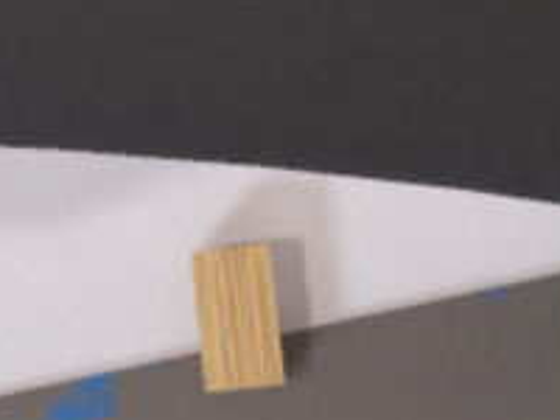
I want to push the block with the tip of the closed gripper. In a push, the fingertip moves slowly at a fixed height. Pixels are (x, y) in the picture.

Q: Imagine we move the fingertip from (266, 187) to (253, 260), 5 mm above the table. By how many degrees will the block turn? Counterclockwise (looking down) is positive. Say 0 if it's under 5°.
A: 0
